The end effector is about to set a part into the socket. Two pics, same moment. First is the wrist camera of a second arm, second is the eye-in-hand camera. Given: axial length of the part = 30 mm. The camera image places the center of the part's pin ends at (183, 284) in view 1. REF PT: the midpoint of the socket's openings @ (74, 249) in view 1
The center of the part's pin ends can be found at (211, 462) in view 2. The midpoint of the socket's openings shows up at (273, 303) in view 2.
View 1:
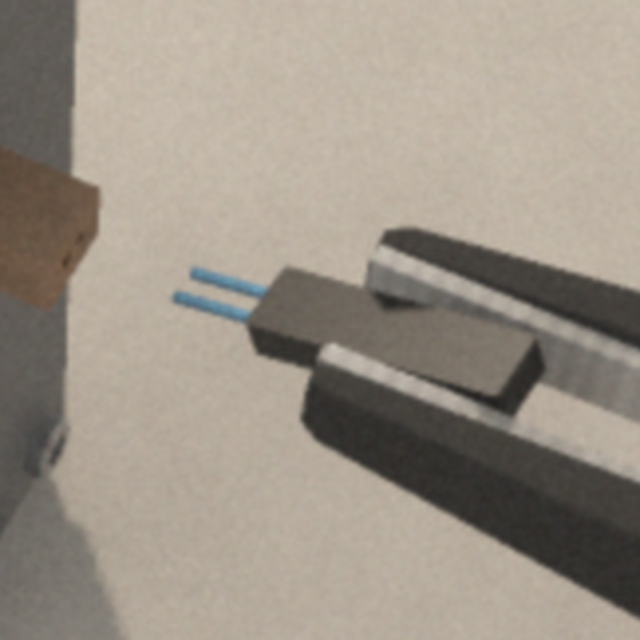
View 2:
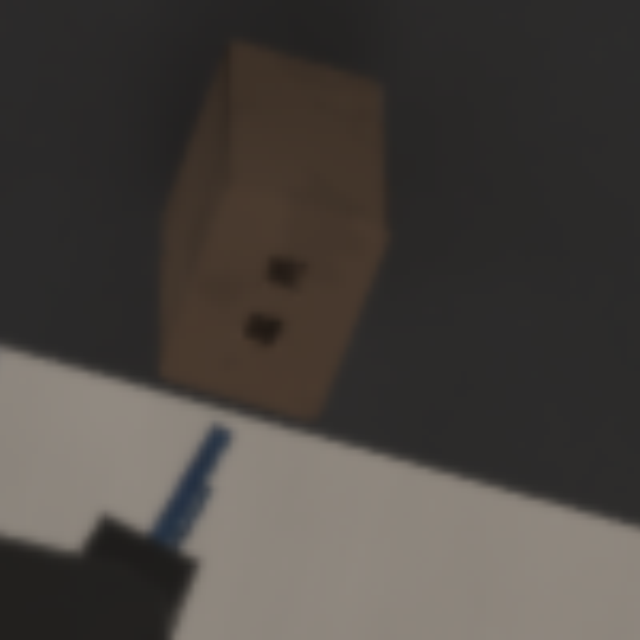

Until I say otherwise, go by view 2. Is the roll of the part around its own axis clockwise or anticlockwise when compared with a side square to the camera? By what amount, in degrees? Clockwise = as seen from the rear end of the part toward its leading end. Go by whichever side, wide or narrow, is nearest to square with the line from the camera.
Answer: Anticlockwise, 8°

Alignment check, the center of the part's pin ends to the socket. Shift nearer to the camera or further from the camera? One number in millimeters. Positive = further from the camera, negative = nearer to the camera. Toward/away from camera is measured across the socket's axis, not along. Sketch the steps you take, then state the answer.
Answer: View 2: leading end at (211, 462), socket at (273, 303)
View 1: leading end at (183, 284), socket at (74, 249)
Let g be the gap along the axis, d the offset away from view 2's camera, and s the offset to the right in view 2
s ≈ -2.2 mm
In view 2 it looks 5.3 mm out along the axis: 0.57 g + 0.82 d + 0.01 s = 5.3
In view 1 it looks 8.6 mm out along the axis: 0.97 g - 0.07 d + 0.24 s = 8.6
Solving: g = 9.4 mm, d = 0.0 mm
So: 0.0
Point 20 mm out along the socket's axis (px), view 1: (311, 348)
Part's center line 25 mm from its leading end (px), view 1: (466, 366)
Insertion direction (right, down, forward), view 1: [-0.91, -0.38, 0.19]
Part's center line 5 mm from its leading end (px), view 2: (159, 550)
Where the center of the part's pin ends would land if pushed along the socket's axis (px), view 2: (212, 300)
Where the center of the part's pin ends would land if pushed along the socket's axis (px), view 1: (71, 238)

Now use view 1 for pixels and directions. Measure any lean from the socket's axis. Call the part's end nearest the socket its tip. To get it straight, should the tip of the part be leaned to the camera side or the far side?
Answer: Lean it 19° to the camera side.

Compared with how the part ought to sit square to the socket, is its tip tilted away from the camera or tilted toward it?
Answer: Away from the camera
